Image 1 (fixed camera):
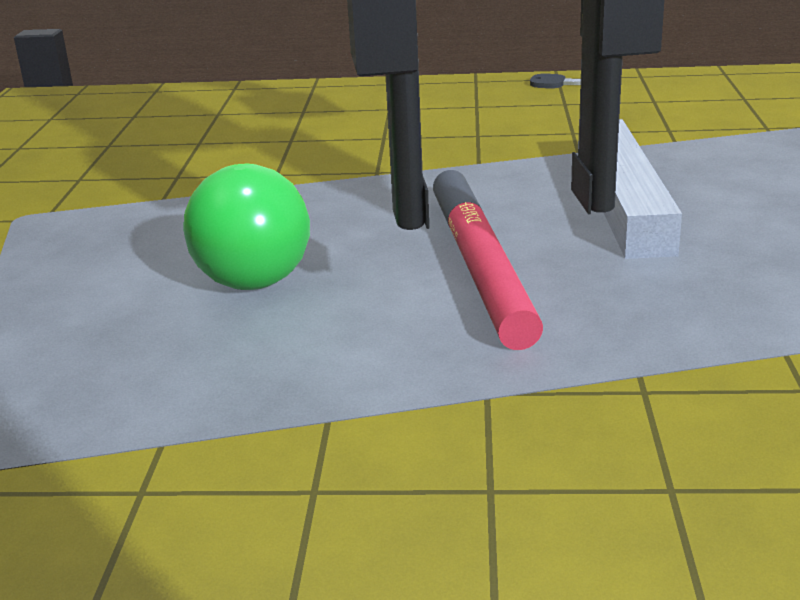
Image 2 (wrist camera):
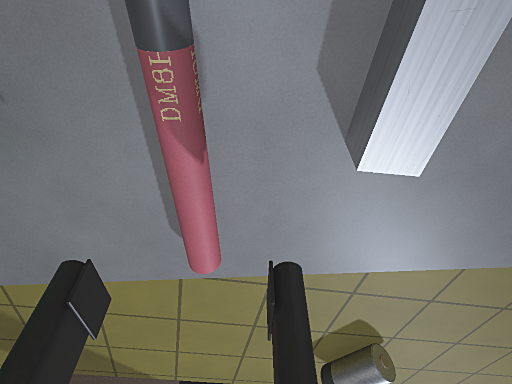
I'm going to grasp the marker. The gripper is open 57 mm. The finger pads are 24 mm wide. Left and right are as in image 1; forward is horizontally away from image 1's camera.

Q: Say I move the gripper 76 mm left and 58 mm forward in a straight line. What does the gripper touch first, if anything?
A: The ball
